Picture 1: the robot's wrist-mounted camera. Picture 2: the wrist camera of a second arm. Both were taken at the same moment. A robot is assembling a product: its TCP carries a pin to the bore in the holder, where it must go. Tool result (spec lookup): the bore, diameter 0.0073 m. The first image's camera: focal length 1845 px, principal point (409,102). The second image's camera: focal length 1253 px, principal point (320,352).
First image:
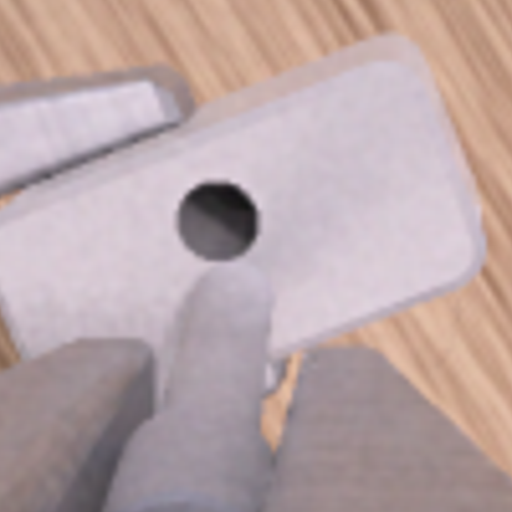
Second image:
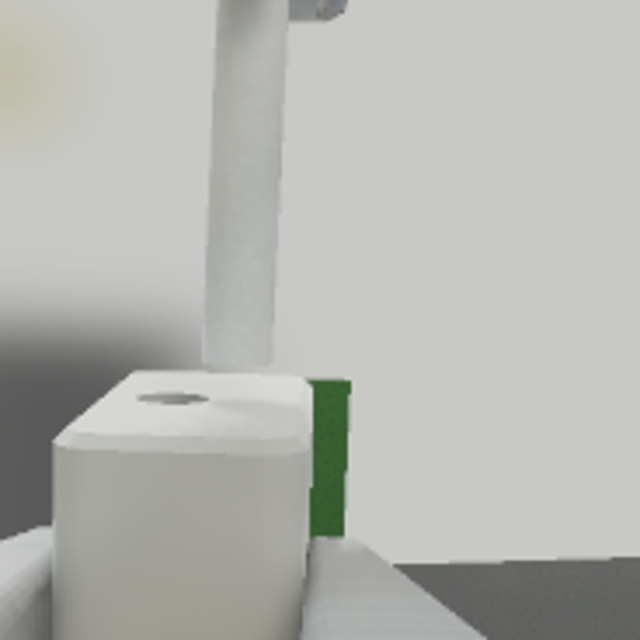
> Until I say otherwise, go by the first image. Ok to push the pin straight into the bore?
Not yet. Tilt the pin's tail end 3.3° left, pivoting on its tip. Shift the pin 1.7 mm left and 6.0 mm up in the image. Then guide it straight in.

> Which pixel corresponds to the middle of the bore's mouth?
(217,221)

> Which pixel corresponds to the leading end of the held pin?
(233,299)

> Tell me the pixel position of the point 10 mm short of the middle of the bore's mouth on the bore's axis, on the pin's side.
(204,245)

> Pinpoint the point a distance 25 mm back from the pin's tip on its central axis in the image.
(217,379)

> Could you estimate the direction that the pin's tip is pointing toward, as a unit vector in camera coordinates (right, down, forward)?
[-0.05, -0.13, 0.99]

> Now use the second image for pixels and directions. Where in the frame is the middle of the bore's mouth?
(172,398)

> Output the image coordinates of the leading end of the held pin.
(236,363)

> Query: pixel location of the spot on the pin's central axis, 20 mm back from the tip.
(245,157)

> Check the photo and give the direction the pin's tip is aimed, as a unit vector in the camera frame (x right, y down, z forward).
[-0.05, 1.00, 0.06]

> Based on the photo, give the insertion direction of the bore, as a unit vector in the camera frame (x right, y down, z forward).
[-0.03, 0.99, 0.11]

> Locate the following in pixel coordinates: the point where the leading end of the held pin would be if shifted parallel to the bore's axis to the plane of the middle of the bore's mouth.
(235,401)

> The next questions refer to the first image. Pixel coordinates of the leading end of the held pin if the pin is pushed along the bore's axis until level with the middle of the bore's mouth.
(237,289)

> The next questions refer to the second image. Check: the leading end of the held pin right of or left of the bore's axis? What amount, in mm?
6.1 mm right

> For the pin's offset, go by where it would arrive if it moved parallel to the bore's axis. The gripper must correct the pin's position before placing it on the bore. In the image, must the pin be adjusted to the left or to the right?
To the left
